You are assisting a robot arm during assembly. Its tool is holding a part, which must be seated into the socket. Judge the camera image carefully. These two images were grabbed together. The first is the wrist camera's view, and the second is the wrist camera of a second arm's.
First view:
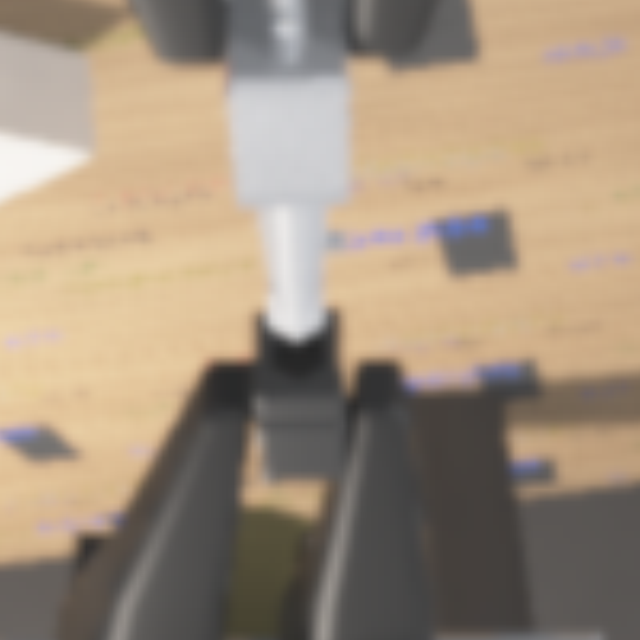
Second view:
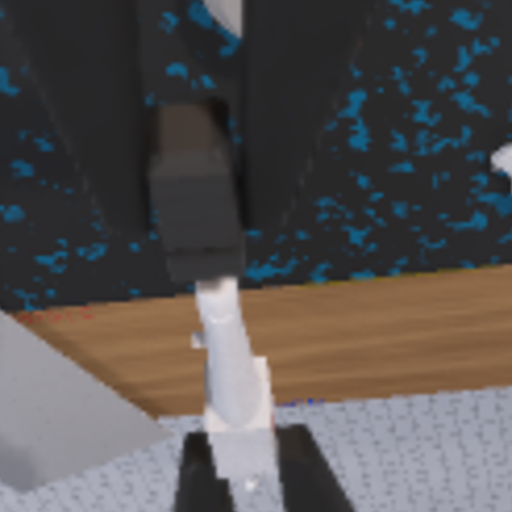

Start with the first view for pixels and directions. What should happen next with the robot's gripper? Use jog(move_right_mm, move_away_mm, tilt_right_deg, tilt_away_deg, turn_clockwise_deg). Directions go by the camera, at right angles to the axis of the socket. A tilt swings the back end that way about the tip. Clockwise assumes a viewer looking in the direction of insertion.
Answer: jog(0.0, 0.0, 0, 0, 0)

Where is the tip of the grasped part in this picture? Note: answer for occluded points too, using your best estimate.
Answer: [296, 314]

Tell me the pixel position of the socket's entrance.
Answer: [297, 352]

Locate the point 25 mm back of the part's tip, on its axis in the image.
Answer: [292, 187]

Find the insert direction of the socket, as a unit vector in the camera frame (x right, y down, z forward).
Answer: [0.01, 0.54, 0.84]

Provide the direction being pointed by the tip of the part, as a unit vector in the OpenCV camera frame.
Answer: [0.01, 0.54, 0.84]

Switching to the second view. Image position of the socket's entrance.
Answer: [208, 246]

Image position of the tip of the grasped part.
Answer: [215, 282]

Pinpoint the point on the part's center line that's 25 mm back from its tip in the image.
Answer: [232, 371]

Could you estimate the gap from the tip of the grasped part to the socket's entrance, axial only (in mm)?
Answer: 9

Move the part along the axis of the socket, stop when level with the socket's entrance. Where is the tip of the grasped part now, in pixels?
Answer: [208, 246]

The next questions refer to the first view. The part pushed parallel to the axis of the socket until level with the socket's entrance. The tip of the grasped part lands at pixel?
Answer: [297, 352]

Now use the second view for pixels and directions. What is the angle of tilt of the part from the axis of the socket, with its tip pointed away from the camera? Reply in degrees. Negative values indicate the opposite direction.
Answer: 0
